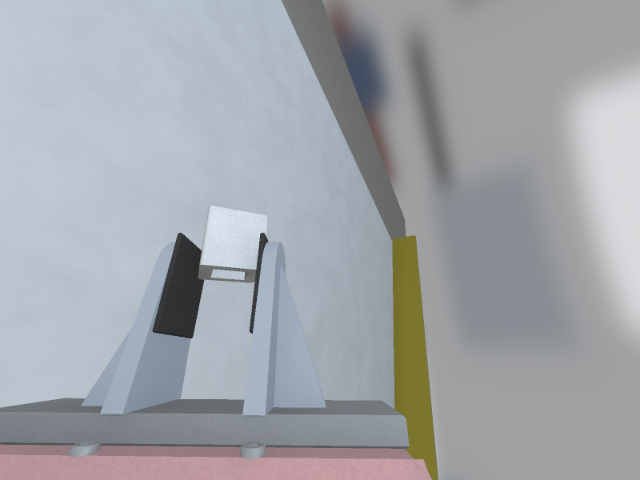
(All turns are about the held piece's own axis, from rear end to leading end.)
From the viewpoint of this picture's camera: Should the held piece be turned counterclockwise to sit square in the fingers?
Yes
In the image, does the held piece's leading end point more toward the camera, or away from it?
Away
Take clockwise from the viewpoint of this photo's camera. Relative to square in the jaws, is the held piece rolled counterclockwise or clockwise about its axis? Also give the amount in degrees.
Clockwise, 26 deg
